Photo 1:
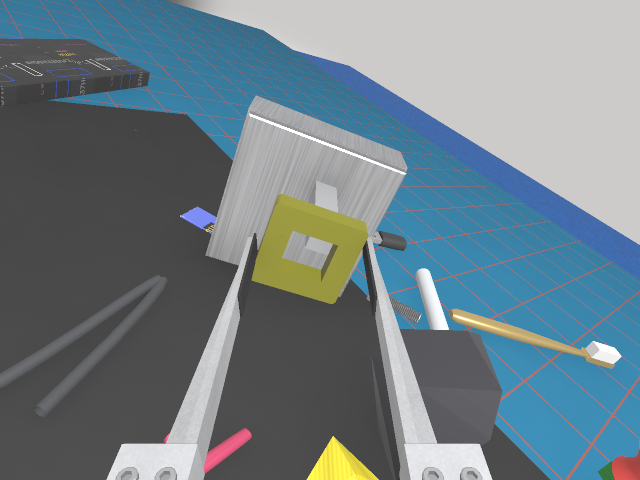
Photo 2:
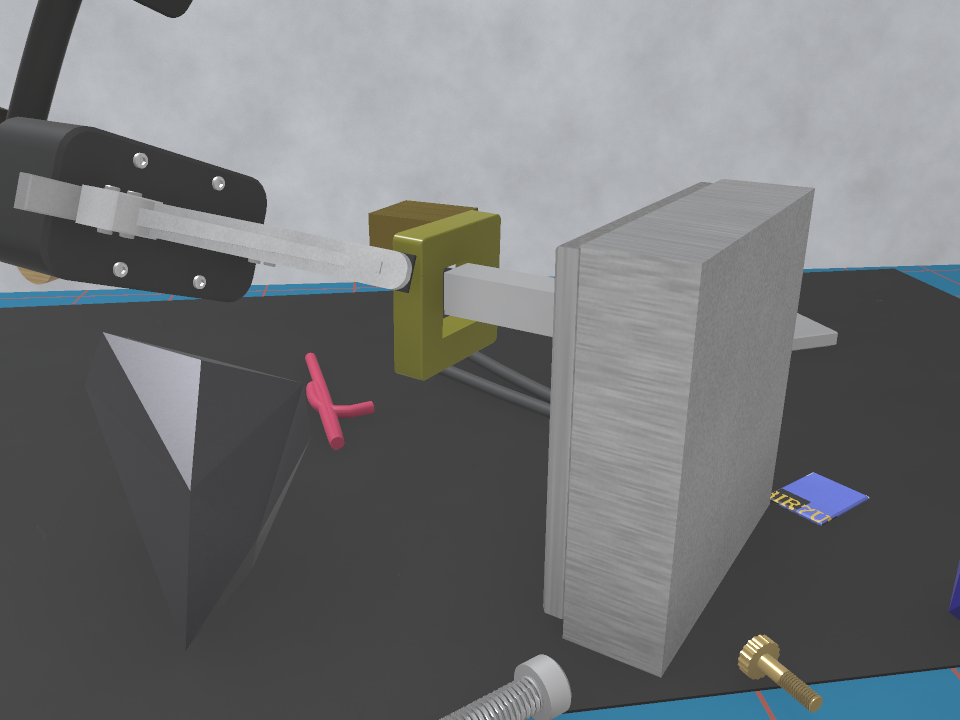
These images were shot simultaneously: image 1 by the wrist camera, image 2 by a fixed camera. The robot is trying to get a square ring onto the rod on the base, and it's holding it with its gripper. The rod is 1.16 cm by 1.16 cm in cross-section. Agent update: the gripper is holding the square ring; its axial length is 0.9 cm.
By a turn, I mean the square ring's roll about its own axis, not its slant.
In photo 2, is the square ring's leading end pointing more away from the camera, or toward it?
Toward
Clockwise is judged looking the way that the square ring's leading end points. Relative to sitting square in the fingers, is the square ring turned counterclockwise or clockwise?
Clockwise
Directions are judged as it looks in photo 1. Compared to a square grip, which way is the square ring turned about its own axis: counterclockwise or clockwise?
Clockwise
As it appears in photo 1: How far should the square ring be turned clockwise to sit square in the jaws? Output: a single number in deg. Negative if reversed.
-21
